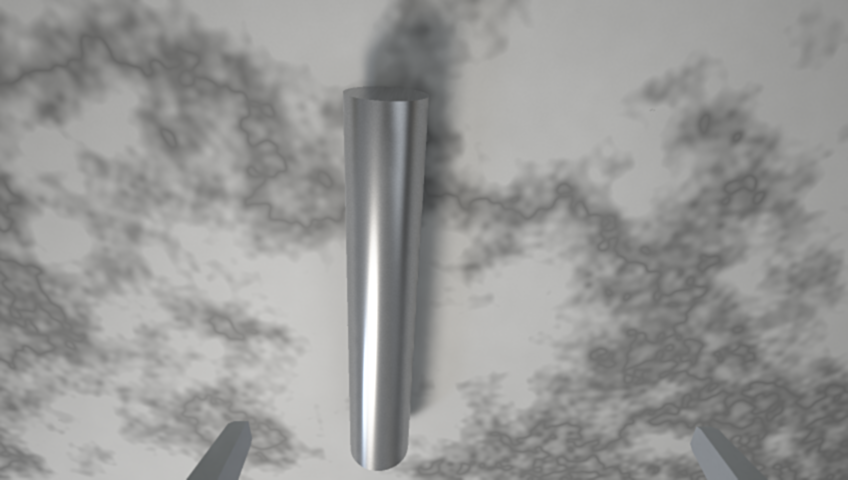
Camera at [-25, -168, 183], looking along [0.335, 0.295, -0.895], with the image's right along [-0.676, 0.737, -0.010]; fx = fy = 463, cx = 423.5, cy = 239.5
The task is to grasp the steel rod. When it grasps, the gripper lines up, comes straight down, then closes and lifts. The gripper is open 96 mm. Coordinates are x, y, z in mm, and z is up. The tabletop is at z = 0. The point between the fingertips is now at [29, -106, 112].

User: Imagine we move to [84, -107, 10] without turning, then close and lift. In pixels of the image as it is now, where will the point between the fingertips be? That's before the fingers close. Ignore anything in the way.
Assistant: [365, 310]

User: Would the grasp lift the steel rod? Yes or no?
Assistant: Yes

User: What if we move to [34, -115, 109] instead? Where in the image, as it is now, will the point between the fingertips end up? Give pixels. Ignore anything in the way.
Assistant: [426, 412]

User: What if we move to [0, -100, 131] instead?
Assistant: [633, 455]
